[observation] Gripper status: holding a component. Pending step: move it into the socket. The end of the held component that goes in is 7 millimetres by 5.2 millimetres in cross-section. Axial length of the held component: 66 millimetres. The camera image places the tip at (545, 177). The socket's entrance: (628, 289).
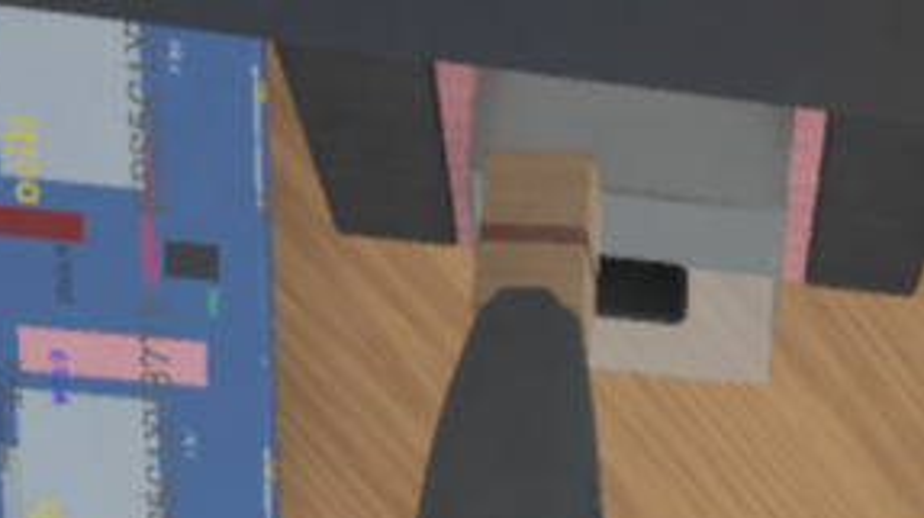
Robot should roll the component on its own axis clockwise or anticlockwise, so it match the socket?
clockwise
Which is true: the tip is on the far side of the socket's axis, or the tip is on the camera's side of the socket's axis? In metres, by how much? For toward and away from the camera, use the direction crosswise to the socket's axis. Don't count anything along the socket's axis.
0.0110 m to the camera's side
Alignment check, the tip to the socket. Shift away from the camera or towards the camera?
away
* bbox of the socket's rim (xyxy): [571, 254, 684, 323]
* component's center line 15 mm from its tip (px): (528, 352)
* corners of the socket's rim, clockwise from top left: (571, 254), (684, 267), (682, 323), (573, 311)
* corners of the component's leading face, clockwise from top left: (486, 146), (593, 150), (603, 206), (499, 202)
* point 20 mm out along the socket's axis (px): (612, 515)
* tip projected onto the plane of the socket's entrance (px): (546, 169)
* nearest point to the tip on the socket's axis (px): (627, 297)
